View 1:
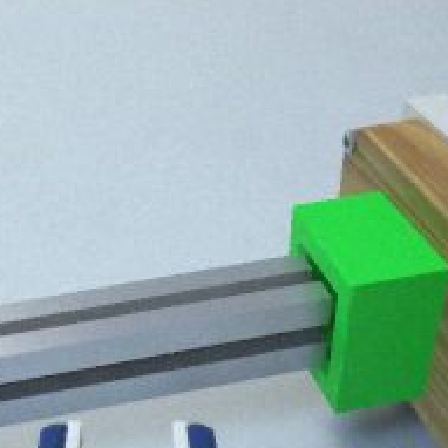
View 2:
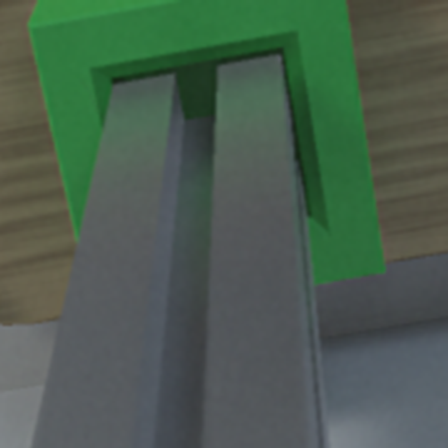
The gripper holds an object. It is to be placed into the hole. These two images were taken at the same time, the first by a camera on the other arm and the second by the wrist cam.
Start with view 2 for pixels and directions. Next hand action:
It's lined up and straight, so slide it straight in.

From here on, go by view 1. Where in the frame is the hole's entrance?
(313, 309)

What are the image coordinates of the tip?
(312, 309)

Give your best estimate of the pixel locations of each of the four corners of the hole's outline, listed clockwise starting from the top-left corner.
(301, 250), (333, 297), (325, 368), (295, 320)

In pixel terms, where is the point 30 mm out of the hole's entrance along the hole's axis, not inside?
(195, 331)

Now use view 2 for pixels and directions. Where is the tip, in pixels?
(212, 153)

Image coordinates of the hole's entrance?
(212, 153)

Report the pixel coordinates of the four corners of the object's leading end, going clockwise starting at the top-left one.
(113, 84), (280, 54), (307, 218), (147, 246)

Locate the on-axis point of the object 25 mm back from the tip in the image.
(209, 214)

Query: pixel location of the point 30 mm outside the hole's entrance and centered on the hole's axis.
(209, 229)

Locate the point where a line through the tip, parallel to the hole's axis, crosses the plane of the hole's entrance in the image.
(212, 152)

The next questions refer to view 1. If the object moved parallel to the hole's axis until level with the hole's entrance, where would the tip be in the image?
(313, 309)
